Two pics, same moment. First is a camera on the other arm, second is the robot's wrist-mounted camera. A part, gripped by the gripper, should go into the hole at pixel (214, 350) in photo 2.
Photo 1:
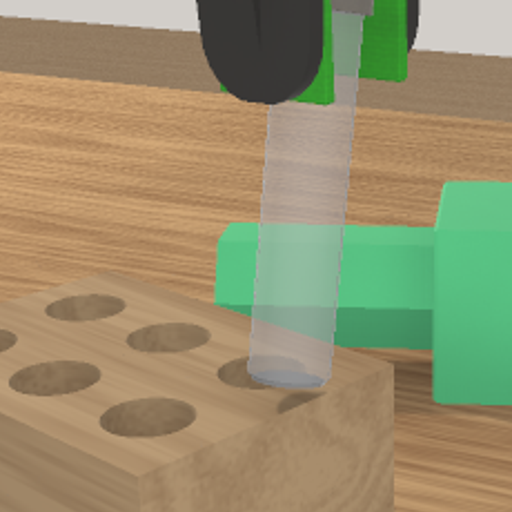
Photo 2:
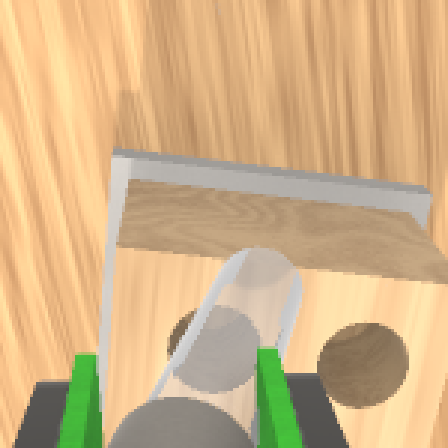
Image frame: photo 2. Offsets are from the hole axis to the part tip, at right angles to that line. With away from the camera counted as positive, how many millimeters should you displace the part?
10.5 mm
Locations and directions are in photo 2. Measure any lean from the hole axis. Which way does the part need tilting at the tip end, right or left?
Left
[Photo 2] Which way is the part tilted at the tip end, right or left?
Right
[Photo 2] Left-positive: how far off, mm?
-8.6 mm
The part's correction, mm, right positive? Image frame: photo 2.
-8.6 mm
